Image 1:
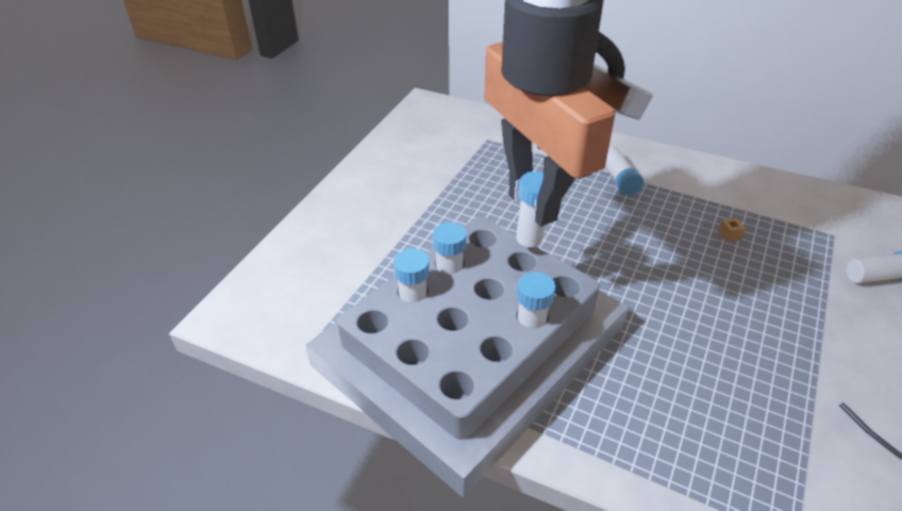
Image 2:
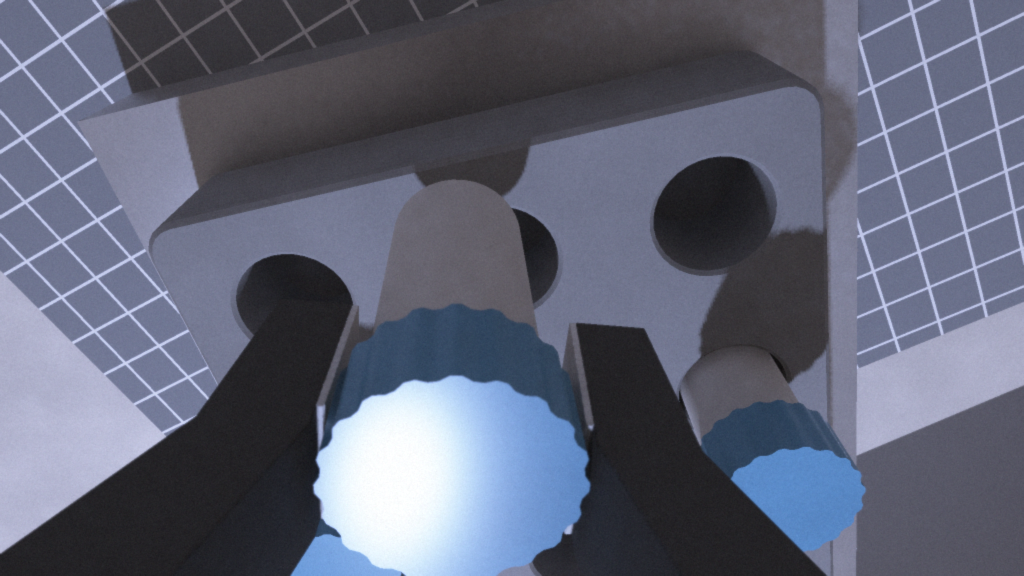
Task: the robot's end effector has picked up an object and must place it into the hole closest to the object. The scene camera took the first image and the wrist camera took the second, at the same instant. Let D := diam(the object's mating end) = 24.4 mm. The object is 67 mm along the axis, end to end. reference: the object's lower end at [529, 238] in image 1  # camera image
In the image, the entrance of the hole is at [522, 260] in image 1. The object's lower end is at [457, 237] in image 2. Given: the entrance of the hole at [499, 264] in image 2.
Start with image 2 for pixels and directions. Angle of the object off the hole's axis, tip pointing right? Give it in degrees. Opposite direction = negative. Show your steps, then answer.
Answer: Tip at [457, 237]
50 mm back along its center line: [455, 394]
If it were straight, that would be at [437, 394]
The difference has a component of 17.6 px right
At about 7.6 px/mm, that's 17.6 / 7.6 = 2.3 mm
Its tail end leans asin(2.3 / 50) = 3° that way, so its tip points left
So: -3
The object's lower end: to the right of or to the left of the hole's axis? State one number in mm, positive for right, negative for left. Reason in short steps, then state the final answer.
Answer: Tip at [457, 237], hole at [499, 264]
Gap along the axis ≈ 15.0 mm
Pushed straight in, it lands at [461, 208]
Its miss has a component of 40.9 px left
Scale that way ≈ 4.6 px/mm
Offset = 40.9 / 4.6 = 8.9 mm
So: -8.9
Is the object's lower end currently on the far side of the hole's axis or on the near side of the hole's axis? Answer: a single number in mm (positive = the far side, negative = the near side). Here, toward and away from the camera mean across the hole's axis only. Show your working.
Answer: Image 2: tip at [457, 237], hole at [499, 264]
Image 1: tip at [529, 238], hole at [522, 260]
Let g be the gap along the axis, d the offset away from image 2's camera, and s the offset to the right in image 2
s ≈ -8.9 mm
In image 2 it looks -5.2 mm out along the axis: 0.45 g + 0.89 d + 0.06 s = -5.2
In image 1 it looks 21.2 mm out along the axis: 0.73 g - 0.43 d - 0.53 s = 21.2
Solving: g = 15.0 mm, d = -12.8 mm
So: -12.8
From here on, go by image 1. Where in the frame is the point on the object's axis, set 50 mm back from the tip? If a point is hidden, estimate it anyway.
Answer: [535, 197]
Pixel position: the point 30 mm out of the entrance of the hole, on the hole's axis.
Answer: [524, 236]
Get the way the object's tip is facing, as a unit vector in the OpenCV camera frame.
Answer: [-0.02, 0.70, 0.71]
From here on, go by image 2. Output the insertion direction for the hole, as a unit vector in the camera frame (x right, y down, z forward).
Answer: [-0.02, -0.48, 0.88]
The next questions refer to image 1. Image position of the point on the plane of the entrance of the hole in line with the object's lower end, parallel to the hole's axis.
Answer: [527, 250]
